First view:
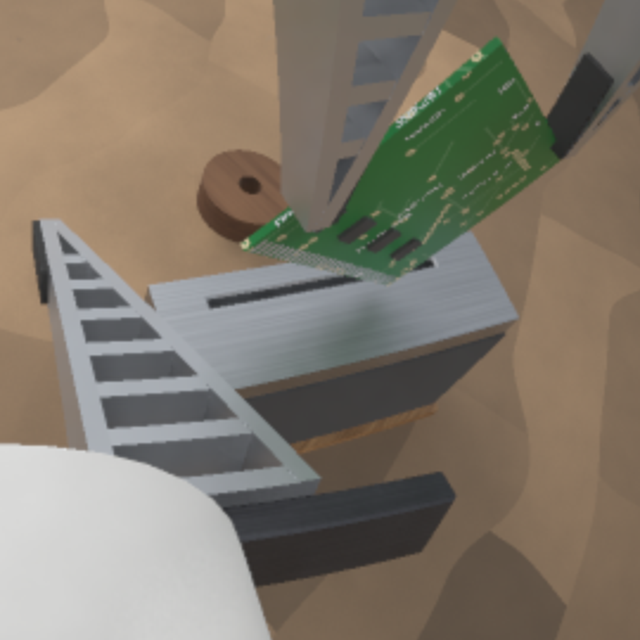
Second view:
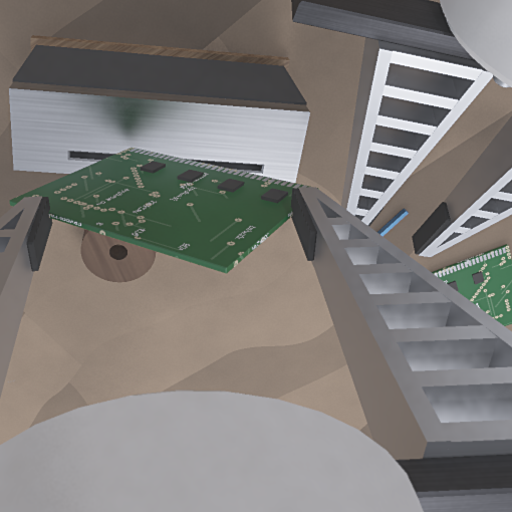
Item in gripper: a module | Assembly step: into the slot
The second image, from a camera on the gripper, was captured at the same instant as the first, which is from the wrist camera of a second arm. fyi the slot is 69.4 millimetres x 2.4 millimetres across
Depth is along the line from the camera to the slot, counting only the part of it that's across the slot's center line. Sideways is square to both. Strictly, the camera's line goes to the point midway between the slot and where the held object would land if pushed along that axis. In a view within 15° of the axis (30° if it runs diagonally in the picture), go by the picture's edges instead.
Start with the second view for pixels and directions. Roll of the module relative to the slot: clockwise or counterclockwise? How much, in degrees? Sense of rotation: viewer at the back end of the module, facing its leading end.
7° counterclockwise
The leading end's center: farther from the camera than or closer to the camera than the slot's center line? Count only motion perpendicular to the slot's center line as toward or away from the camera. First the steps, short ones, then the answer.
The second view: leading end at (217, 168), slot at (167, 162)
The first view: leading end at (328, 269), slot at (332, 280)
Let g be the gap along the axis, d the offset away from the second view's camera, and s the offset to the right in the second view
s ≈ 16.7 mm
In the second view it looks 2.3 mm out along the axis: 0.42 g + 0.9 d - 0.08 s = 2.3
In the first view it looks 1.5 mm out along the axis: 0.66 g + 0.35 d - 0.66 s = 1.5
Solving: g = 22.4 mm, d = -6.4 mm
=> Closer
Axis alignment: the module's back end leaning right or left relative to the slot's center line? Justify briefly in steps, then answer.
Leading end at (217, 168)
50 mm back along its center line: (120, 224)
If it were straight, that would be at (233, 255)
The difference has a component of 110.0 px left
At about 3.95 px/mm, that's 110.0 / 3.95 = 27.8 mm
Its back end leans asin(27.8 / 50) = 34° that way, so its leading end points right
=> Left
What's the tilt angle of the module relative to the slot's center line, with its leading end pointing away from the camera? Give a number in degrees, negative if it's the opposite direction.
10
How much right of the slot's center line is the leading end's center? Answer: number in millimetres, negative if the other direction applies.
16.7
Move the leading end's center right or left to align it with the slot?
Left
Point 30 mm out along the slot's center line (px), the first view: (378, 203)
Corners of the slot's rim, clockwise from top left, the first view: (209, 297), (431, 257), (434, 265), (212, 306)
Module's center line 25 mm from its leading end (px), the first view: (421, 202)
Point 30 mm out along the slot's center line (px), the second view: (168, 202)
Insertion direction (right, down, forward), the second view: [-0.04, -0.52, 0.85]
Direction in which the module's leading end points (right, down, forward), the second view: [0.54, -0.36, 0.76]
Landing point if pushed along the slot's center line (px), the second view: (211, 140)
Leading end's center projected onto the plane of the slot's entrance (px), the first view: (295, 323)
